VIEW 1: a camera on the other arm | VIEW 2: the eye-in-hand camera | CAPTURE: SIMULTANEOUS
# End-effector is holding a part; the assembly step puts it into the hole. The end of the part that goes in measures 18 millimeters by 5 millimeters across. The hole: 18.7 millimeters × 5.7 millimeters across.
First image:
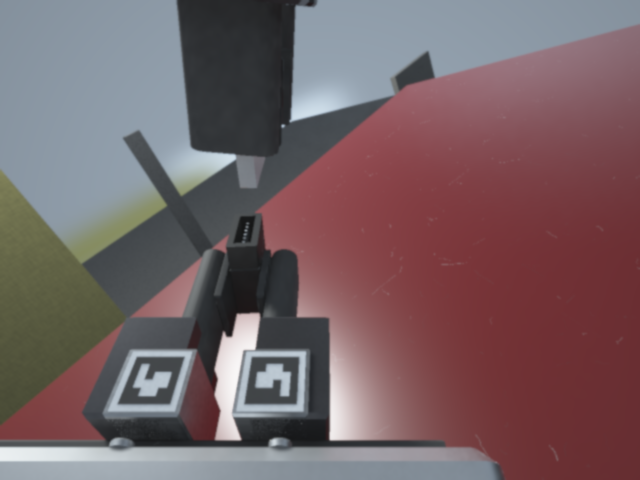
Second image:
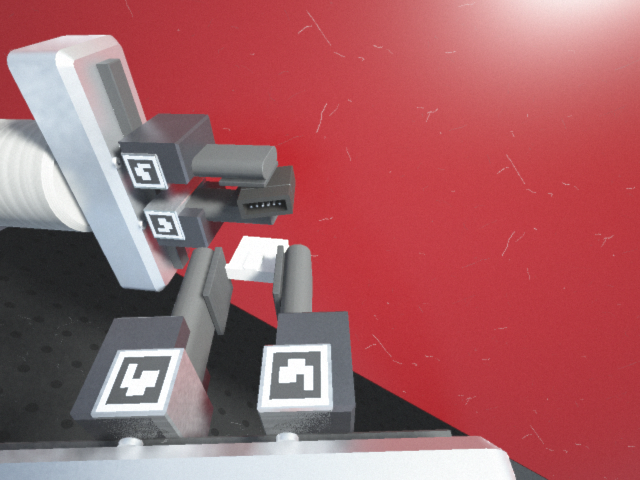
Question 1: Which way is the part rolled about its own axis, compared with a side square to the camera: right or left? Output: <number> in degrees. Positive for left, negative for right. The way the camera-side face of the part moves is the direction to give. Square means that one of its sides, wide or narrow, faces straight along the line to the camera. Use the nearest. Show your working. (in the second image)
Across its leading end, its midline runs from [244, 240] to [288, 244]
Square to the camera, that would run from [245, 233] to [287, 251]
So it's rolled about 25° left
Answer: 25
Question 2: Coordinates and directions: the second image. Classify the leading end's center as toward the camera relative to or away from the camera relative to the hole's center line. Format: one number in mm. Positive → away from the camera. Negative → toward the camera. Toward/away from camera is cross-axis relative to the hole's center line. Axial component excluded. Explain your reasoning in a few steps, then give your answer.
The second image: leading end at [266, 242], hole at [265, 207]
The first image: leading end at [253, 172], hole at [245, 228]
Let g be the gap along the axis, d the offset away from the second image's camera, and s the offset to the right in the second image
s ≈ 3.2 mm
In the second image it looks 13.7 mm out along the axis: 0.55 g + 0.84 d - 0.01 s = 13.7
In the first image it looks 17.3 mm out along the axis: 0.88 g - 0.24 d + 0.41 s = 17.3
Solving: g = 19.2 mm, d = 3.8 mm
Answer: 3.8
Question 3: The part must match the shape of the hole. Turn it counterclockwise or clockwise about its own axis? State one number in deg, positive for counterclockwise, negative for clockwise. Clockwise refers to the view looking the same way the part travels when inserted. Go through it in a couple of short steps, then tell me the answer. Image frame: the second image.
Across its leading end, its midline runs from [244, 240] to [288, 244]
Matched to the hole, that would run from [245, 242] to [288, 242]
So it's rolled about 5° clockwise
Answer: 5
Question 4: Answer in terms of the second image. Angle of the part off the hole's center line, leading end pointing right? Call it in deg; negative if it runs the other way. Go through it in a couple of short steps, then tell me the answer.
Leading end at [266, 242]
10 mm back along its center line: [259, 259]
If it were straight, that would be at [263, 258]
The difference has a component of 4.4 px left
At about 2.67 px/mm, that's 4.4 / 2.67 = 1.6 mm
Its tail end leans asin(1.6 / 10) = 9° that way, so its leading end points right
Answer: 9
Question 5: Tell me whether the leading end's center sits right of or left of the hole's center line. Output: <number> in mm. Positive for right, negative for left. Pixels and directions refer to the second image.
3.2
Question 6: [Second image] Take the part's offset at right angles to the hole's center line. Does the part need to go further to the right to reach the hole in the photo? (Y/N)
N
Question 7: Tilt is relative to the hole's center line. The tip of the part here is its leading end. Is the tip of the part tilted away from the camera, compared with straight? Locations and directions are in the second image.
No
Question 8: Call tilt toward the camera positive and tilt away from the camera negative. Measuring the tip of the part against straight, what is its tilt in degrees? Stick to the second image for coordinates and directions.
+5°
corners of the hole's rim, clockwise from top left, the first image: [240, 216], [255, 215], [250, 242], [232, 243]
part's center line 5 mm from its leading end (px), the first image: [251, 158]
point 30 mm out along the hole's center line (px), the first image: [233, 141]
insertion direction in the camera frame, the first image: [0.01, 0.86, 0.51]
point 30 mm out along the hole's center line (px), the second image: [256, 250]
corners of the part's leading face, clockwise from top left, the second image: [243, 235], [287, 239], [288, 249], [245, 245]
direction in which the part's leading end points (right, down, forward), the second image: [0.16, -0.62, 0.77]
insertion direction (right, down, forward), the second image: [-0.02, -0.59, 0.80]
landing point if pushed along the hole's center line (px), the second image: [271, 215]
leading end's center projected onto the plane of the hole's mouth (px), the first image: [259, 225]
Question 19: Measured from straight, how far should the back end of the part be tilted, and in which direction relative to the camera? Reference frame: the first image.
11°, away from the camera
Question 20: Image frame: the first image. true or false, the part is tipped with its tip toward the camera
false
